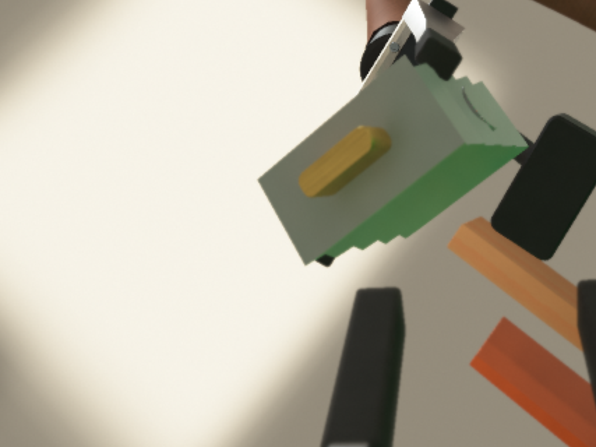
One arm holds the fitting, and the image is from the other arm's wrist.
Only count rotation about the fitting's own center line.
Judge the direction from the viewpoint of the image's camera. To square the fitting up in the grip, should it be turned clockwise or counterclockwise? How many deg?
counterclockwise, 19°
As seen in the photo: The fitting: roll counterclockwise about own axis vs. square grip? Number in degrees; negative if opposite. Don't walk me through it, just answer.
-19
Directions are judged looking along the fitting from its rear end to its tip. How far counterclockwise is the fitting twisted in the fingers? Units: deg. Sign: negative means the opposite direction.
19
